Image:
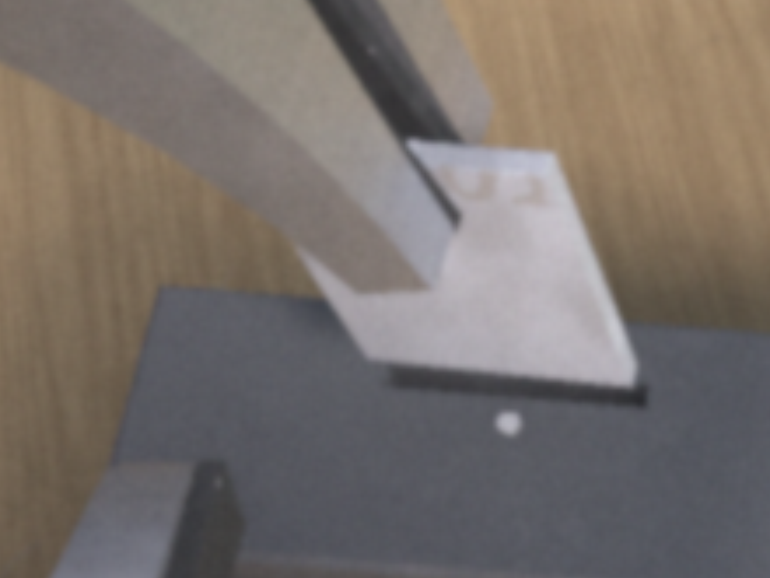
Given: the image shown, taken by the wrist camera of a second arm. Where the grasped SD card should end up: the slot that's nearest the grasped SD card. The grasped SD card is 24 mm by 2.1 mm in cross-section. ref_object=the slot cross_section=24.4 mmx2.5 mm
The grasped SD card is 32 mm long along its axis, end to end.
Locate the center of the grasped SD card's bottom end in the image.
[501, 362]

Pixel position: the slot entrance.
[515, 385]

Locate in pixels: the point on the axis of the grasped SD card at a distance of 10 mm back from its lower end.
[470, 305]

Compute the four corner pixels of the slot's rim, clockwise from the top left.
[386, 363], [649, 384], [646, 408], [381, 386]

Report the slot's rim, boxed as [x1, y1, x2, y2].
[381, 363, 649, 408]

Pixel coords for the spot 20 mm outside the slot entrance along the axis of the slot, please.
[490, 266]

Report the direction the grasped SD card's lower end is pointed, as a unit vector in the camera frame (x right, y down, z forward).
[0.12, 0.43, 0.89]

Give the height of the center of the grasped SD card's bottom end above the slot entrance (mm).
8.5 mm

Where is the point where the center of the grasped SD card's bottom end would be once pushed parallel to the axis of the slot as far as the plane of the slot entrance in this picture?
[511, 409]

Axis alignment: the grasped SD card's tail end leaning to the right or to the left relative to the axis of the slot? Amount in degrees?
Left, 8°

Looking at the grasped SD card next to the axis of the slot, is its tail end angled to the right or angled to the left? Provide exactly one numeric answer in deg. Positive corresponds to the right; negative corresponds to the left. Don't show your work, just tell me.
-8

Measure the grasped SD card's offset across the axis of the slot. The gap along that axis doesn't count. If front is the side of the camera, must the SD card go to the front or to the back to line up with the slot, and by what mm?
To the back, 2.4 mm.

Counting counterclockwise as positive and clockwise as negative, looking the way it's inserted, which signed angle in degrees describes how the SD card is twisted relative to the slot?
-6°

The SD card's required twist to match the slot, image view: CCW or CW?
CCW

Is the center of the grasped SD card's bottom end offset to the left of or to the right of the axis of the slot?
Left

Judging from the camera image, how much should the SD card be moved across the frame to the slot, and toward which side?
0.8 mm toward the right
